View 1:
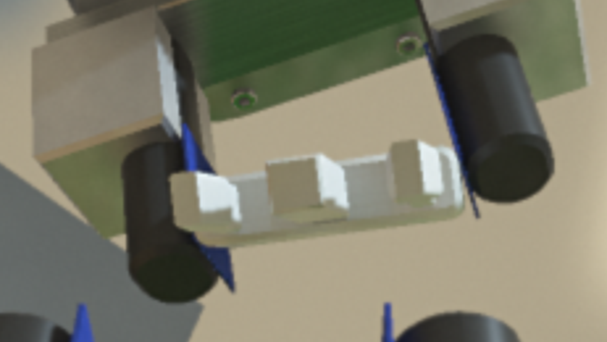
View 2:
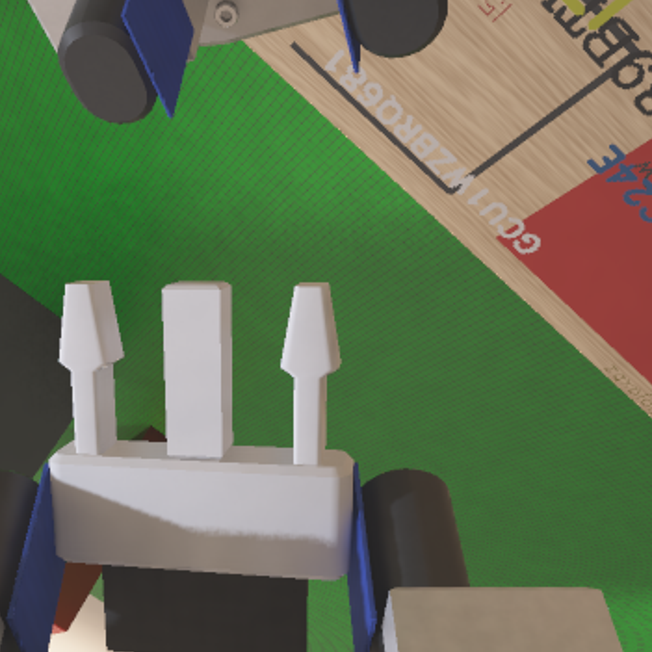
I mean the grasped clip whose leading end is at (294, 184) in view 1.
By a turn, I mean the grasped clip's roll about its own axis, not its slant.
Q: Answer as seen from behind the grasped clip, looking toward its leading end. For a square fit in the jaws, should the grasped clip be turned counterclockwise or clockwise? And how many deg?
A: Clockwise, 10°

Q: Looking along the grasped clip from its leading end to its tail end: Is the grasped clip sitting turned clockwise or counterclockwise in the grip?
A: Clockwise

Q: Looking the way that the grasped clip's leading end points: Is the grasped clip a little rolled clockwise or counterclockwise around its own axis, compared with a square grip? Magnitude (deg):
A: Counterclockwise, 10°

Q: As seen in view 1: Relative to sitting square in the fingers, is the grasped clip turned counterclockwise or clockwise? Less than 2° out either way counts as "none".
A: Clockwise
